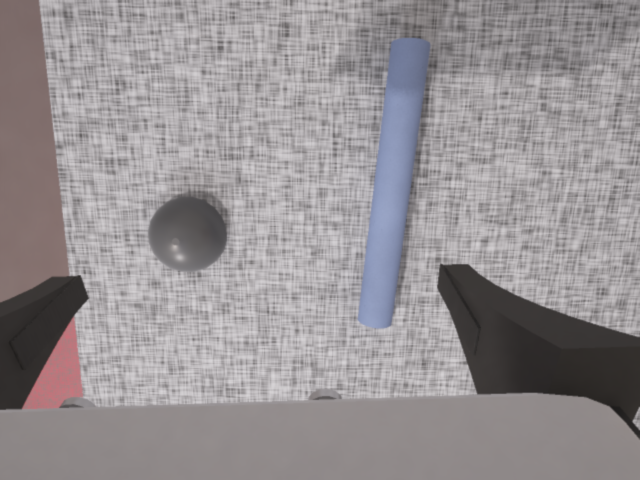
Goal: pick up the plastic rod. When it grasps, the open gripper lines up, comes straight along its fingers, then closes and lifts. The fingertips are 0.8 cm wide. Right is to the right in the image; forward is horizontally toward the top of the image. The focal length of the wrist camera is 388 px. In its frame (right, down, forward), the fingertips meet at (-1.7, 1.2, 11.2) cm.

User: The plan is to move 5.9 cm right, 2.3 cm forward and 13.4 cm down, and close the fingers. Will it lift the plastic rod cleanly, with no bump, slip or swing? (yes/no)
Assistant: no
